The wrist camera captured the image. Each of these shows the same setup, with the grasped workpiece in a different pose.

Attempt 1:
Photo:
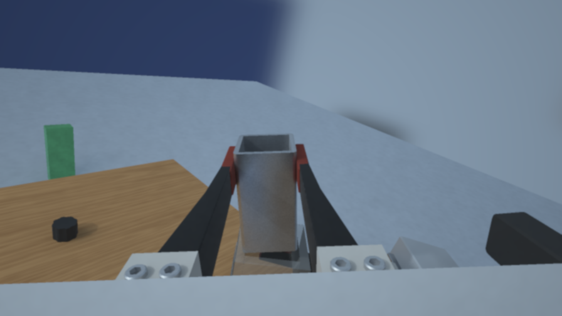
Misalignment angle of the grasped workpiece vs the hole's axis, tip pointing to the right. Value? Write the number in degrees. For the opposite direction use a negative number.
10.6
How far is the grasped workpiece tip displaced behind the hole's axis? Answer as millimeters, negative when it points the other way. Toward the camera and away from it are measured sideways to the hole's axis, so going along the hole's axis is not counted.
-1.5
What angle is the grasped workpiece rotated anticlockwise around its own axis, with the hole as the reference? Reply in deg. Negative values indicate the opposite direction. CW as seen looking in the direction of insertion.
0.0
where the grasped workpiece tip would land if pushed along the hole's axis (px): [268, 241]
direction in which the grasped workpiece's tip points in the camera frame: [0.03, 0.93, 0.38]

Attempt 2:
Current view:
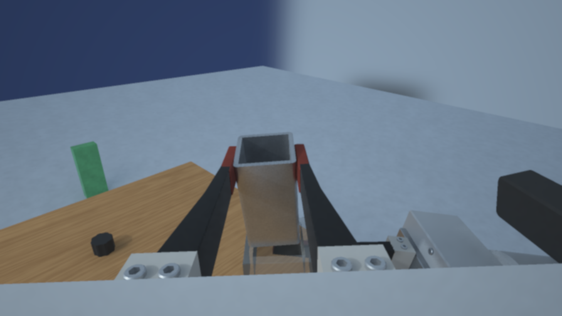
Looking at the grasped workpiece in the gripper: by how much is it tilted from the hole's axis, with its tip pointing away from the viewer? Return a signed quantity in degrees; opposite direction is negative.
8.2
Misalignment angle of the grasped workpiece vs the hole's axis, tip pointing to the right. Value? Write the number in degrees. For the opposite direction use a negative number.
3.0
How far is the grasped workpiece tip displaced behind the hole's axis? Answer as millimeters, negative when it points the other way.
0.2
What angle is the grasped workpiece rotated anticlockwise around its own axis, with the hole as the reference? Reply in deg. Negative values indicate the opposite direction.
0.0
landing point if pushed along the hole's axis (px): [274, 238]
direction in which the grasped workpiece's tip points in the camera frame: [0.07, 0.83, 0.56]

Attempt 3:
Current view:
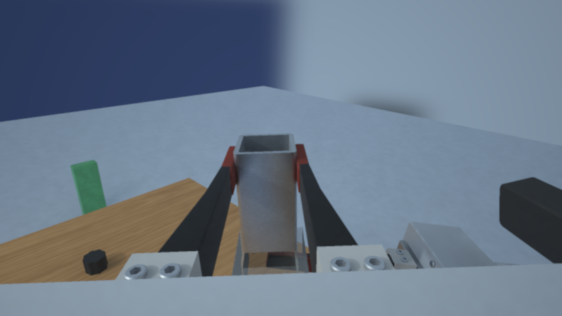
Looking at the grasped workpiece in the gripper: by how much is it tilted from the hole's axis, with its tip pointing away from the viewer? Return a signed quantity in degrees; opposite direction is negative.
0.0
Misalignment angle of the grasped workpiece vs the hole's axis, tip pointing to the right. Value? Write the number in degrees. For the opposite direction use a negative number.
0.0
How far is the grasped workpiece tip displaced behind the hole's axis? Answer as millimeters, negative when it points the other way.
0.0
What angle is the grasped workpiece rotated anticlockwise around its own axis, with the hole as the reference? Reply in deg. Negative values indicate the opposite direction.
0.0
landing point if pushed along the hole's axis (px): [270, 248]
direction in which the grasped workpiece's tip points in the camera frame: [0.03, 0.93, 0.38]

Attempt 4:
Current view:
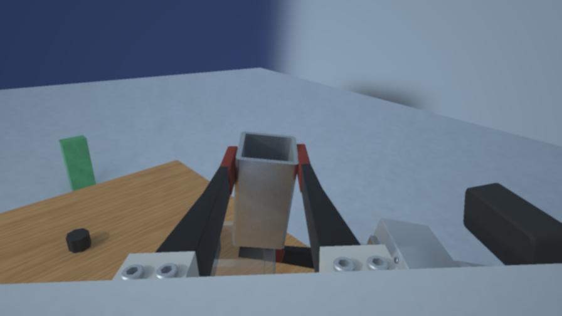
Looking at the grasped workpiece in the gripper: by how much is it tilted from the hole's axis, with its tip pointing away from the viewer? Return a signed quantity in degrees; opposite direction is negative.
6.0
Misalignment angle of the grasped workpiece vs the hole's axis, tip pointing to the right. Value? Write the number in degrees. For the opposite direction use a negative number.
-4.5
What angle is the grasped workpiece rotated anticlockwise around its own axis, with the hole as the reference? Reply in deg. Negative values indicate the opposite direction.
0.0
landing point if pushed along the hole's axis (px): [259, 241]
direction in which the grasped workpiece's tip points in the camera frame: [-0.12, 0.85, 0.51]

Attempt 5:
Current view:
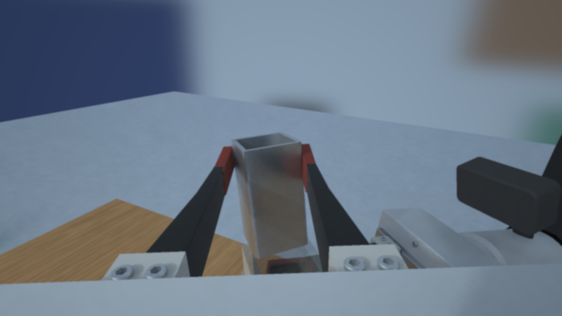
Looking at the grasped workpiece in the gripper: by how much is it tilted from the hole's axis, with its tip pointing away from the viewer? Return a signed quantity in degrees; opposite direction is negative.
-5.6
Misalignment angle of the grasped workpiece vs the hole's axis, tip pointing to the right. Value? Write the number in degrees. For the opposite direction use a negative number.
3.1
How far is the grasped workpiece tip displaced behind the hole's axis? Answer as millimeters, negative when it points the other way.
3.2
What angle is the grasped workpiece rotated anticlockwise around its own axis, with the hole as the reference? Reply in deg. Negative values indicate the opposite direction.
2.3
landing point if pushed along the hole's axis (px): [275, 255]
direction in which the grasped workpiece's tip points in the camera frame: [0.08, 0.95, 0.28]

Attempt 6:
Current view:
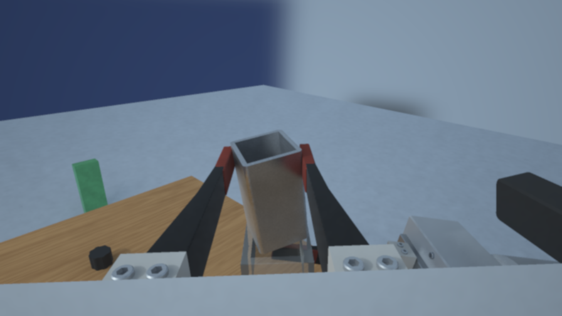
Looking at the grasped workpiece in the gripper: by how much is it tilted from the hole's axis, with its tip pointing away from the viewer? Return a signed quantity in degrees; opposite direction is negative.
7.2
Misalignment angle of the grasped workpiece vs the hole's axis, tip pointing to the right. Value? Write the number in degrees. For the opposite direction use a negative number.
4.7
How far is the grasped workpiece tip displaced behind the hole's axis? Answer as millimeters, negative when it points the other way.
-2.6
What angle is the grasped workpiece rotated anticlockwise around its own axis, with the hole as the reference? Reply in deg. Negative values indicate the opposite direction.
19.5
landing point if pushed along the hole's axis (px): [277, 242]
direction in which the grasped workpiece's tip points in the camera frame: [0.10, 0.86, 0.49]

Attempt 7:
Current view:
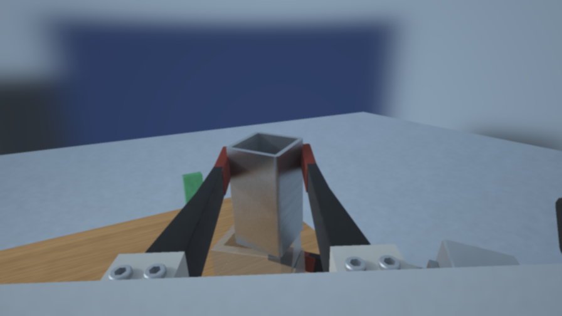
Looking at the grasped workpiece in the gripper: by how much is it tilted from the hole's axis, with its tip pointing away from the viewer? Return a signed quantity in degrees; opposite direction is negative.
6.0
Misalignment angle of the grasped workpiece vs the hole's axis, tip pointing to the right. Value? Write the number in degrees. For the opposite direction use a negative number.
-1.7
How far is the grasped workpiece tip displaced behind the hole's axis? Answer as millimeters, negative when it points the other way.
-6.5
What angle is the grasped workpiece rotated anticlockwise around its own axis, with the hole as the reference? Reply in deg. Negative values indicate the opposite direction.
-10.6
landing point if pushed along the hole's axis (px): [270, 238]
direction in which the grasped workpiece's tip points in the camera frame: [0.03, 0.93, 0.38]

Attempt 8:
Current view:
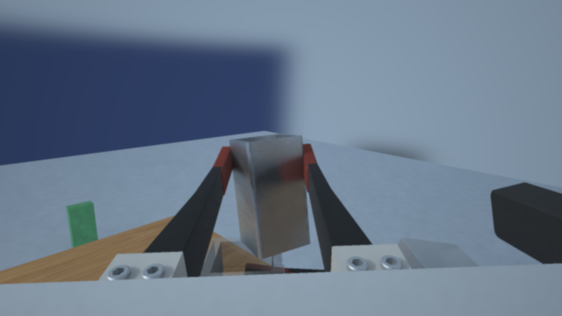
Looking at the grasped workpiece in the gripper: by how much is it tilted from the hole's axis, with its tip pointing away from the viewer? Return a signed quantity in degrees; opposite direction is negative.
-5.0
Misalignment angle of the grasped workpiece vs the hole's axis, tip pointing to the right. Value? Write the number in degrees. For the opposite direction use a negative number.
2.9
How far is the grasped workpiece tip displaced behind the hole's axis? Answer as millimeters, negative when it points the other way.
0.2
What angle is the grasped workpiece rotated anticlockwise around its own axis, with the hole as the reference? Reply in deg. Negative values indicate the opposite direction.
25.7
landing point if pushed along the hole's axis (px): [274, 252]
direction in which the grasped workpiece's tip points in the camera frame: [0.09, 0.98, 0.15]
